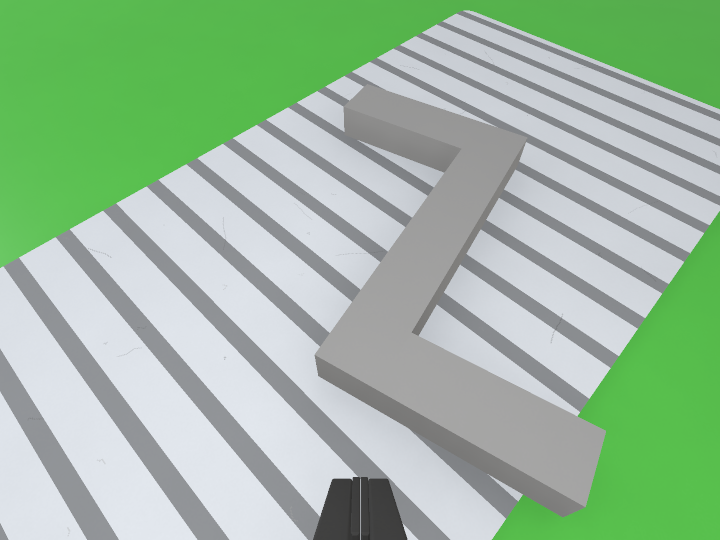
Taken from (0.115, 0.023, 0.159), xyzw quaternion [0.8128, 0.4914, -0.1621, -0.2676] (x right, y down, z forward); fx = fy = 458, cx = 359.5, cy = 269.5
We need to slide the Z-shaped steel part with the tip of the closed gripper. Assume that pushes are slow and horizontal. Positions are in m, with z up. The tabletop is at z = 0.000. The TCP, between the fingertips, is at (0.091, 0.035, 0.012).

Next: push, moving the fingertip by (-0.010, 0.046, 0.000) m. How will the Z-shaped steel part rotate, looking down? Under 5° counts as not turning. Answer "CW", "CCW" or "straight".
CCW

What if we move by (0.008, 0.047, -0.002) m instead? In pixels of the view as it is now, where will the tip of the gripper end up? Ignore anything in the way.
(503, 443)

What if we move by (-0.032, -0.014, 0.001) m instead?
(275, 417)

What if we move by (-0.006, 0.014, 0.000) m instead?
(392, 452)

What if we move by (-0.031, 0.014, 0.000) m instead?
(356, 383)

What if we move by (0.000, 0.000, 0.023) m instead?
(360, 474)
